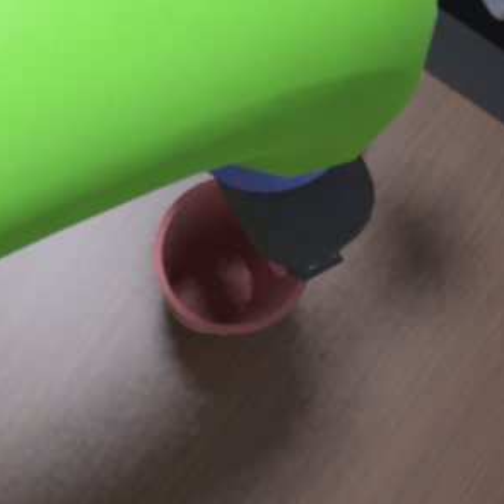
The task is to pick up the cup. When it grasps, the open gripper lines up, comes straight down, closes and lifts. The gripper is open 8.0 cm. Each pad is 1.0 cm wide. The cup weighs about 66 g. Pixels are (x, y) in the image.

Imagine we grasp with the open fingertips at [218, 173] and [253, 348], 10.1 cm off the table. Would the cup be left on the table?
No.
